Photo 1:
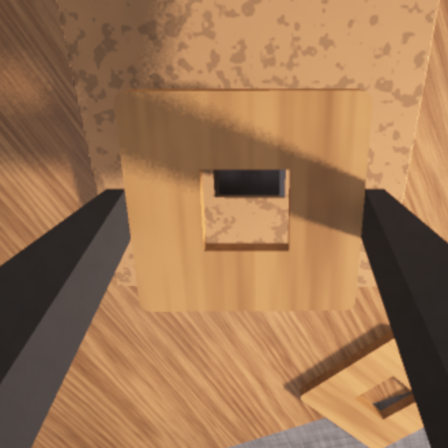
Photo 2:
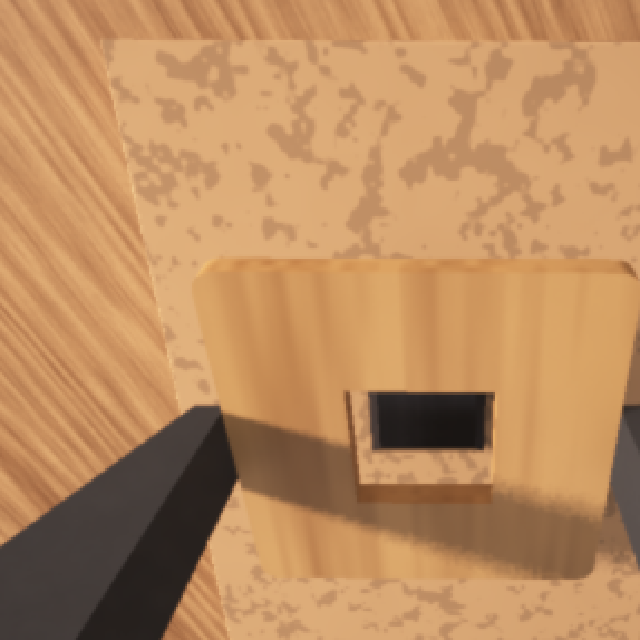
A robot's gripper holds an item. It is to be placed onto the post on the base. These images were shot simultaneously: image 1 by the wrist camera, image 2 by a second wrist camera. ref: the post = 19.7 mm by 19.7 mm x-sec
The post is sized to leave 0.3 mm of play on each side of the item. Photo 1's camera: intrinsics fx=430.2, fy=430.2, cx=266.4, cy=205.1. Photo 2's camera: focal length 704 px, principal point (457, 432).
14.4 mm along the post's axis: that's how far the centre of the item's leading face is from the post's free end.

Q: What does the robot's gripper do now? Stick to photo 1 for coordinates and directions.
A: Tilt the item's rear end 8° away from the camera, pivoting on its leading end. Shift the item 3.2 mm toward the camera. Then slide it straight on.
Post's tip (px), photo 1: (249, 168)
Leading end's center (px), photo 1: (246, 205)
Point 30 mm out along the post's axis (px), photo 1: (243, 228)
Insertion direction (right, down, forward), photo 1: [0.00, -0.49, 0.87]
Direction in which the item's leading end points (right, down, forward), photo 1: [-0.01, -0.37, 0.93]
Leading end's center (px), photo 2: (423, 432)
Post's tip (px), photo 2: (426, 406)
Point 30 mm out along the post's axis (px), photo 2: (418, 513)
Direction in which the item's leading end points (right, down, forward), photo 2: [0.01, -0.61, 0.79]
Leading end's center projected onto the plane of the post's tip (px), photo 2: (427, 388)
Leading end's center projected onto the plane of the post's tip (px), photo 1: (248, 179)
